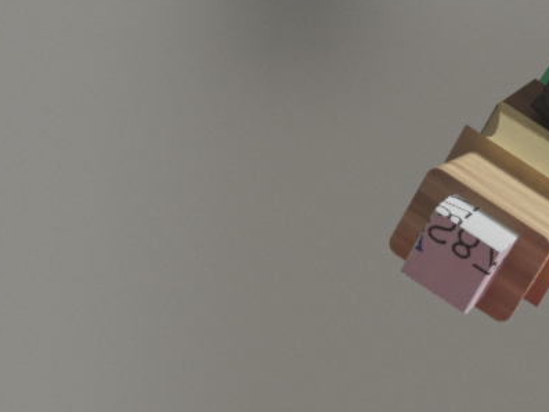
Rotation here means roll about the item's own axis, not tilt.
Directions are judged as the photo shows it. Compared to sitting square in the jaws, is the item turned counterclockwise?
yes
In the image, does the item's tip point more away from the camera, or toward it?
toward
